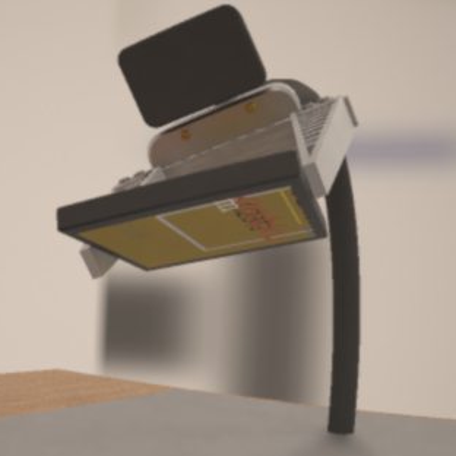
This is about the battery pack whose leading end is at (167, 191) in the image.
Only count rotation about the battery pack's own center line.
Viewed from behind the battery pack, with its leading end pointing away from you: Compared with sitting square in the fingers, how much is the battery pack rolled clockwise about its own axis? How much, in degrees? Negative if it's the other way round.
-8

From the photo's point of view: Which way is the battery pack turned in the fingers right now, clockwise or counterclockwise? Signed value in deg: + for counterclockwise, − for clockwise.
-8

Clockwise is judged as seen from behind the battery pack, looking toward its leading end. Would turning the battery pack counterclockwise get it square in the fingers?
no
